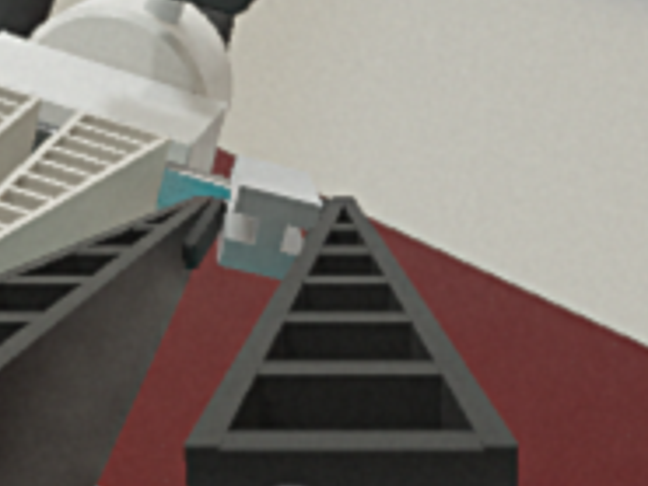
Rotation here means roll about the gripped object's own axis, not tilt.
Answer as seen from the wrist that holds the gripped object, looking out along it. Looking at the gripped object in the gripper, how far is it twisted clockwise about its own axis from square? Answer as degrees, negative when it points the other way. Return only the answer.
+16
